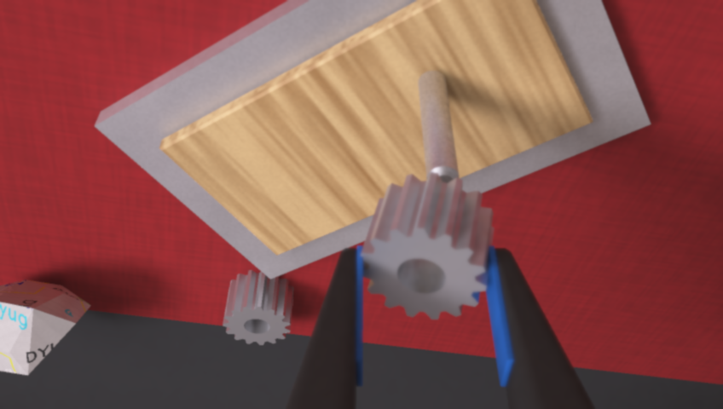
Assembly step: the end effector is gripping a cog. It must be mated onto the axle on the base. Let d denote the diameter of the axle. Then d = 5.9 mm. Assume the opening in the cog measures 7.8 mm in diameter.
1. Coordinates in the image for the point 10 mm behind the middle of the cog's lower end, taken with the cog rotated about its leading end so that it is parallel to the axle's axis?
[438, 264]

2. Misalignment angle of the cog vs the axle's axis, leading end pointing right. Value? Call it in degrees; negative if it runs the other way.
12

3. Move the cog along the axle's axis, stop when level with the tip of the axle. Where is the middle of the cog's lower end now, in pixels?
[431, 182]

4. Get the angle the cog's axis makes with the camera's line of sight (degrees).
42°

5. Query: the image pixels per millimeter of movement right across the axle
5.5

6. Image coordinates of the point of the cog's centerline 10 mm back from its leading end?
[425, 259]

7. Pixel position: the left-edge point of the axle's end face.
[433, 183]

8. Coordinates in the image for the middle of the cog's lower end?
[434, 219]

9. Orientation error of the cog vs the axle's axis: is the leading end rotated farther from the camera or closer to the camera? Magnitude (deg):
farther, 7°

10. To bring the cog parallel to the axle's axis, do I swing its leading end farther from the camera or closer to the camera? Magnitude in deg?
closer, 7°

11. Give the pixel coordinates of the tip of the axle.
[443, 182]

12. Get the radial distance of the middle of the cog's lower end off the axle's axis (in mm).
2 mm
